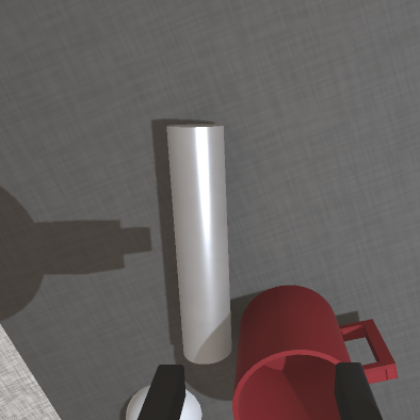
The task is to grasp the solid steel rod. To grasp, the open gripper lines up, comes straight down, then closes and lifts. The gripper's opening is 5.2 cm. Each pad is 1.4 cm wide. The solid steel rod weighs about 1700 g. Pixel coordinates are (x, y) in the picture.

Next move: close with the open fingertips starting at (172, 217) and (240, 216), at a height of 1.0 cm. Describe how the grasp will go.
It swings in the fingers, since they grip too far from its center of mass.
